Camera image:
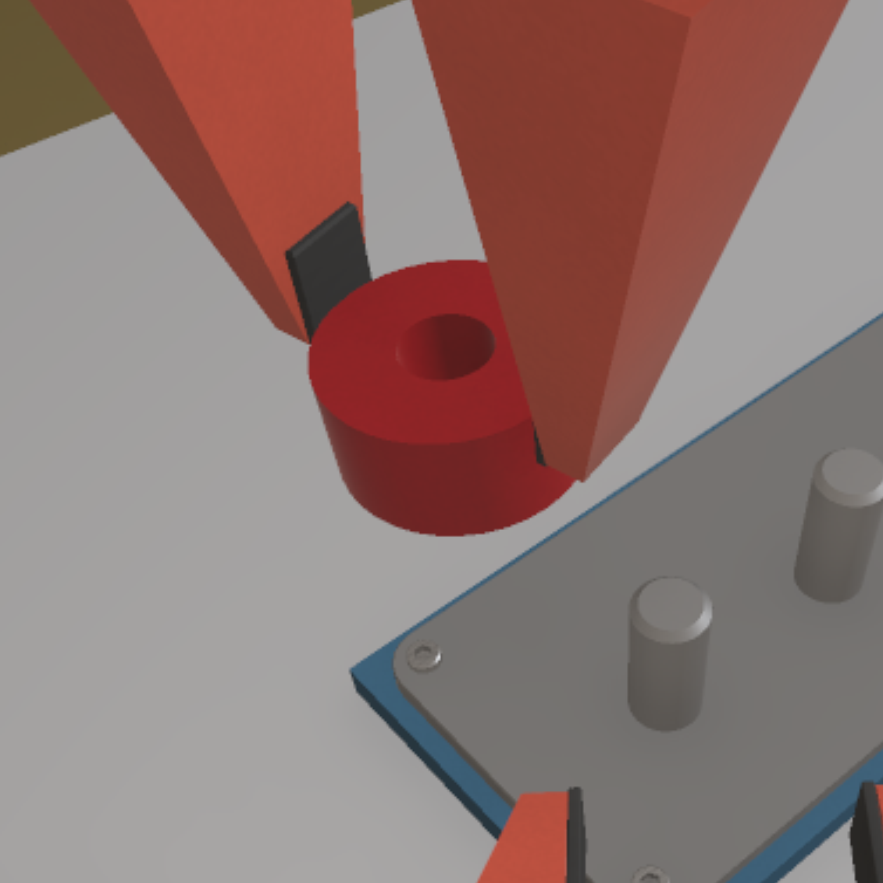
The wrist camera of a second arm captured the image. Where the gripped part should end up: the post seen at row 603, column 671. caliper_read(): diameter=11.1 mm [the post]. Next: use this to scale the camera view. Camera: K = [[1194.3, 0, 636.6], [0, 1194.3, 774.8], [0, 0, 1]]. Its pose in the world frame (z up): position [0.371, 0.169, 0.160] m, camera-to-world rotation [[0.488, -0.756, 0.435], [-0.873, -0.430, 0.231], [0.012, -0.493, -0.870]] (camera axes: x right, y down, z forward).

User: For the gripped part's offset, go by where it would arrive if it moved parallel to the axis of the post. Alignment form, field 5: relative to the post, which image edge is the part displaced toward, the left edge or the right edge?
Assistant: Left edge
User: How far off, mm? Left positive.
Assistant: 25.7 mm
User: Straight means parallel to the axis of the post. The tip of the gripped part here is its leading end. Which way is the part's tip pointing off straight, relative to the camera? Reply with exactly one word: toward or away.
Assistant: toward
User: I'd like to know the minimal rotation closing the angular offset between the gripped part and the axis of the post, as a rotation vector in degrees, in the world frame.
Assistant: [3, 0, 0]
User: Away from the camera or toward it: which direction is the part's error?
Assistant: Away from the camera.
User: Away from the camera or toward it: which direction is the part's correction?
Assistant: Toward the camera.
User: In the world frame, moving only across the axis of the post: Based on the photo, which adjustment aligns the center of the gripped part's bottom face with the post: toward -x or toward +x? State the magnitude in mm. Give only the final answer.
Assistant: 1.9 mm -x
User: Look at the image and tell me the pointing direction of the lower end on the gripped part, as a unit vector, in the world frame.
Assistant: [-0.01, -0.05, -1.00]
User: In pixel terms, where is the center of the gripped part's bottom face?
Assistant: (465, 443)
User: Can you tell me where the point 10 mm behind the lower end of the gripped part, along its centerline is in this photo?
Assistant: (452, 381)
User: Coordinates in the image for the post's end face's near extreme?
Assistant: (673, 630)
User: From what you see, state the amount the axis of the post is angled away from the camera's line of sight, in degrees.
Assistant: 38
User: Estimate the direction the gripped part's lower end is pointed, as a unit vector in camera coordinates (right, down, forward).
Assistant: [0.03, 0.52, 0.85]
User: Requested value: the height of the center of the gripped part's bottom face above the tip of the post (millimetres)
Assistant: 11.1
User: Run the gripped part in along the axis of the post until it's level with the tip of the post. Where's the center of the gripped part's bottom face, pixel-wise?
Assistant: (474, 502)
